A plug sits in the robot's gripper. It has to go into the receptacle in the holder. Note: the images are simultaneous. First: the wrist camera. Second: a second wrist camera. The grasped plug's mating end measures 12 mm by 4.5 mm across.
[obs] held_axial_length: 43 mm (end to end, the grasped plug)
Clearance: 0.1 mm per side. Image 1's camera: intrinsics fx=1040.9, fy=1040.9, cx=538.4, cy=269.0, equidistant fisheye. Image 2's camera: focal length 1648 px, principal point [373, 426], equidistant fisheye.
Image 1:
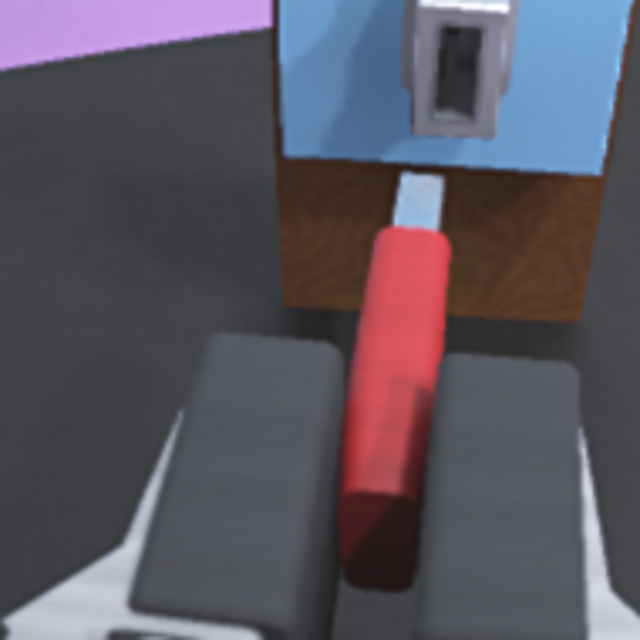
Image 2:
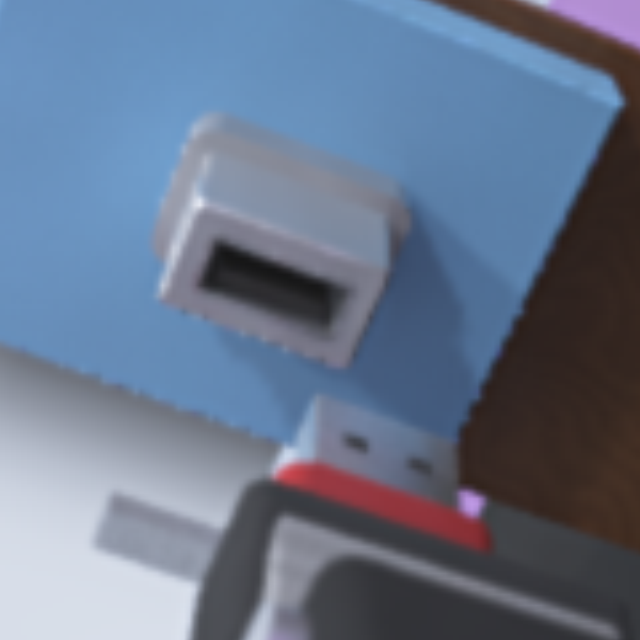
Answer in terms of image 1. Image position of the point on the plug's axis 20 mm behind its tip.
[403, 345]
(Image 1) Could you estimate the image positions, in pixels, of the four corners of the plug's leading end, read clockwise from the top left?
[402, 172], [444, 175], [438, 262], [398, 259]
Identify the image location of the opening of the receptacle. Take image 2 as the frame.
[273, 288]
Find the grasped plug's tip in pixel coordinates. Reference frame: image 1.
[420, 218]
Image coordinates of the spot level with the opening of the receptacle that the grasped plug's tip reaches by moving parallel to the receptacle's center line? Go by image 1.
[425, 149]
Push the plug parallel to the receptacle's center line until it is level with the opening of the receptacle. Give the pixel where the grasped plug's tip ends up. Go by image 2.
[375, 361]
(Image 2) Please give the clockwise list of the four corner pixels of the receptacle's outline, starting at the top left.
[215, 238], [351, 289], [330, 336], [196, 287]
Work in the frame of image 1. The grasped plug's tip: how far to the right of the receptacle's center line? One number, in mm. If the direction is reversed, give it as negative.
-3.3
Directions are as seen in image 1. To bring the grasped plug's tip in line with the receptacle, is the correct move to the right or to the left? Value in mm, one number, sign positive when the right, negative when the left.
3.3
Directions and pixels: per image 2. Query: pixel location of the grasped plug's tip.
[377, 438]
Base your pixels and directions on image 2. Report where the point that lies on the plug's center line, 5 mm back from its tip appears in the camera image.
[376, 472]
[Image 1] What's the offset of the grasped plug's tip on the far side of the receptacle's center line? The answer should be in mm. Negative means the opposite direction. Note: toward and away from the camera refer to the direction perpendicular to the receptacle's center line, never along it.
10.6
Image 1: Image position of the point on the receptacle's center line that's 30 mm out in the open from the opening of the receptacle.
[452, 233]
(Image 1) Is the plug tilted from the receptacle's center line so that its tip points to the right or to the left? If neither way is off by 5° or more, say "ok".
ok
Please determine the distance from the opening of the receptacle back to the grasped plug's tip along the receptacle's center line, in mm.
13.9
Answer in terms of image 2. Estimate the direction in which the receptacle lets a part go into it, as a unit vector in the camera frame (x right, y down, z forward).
[-0.01, -0.48, 0.88]
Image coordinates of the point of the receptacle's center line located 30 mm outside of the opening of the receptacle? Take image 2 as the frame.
[254, 463]
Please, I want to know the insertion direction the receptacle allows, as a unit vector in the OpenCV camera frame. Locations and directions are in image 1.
[-0.05, -0.64, 0.77]
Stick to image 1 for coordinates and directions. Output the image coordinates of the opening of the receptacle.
[457, 74]
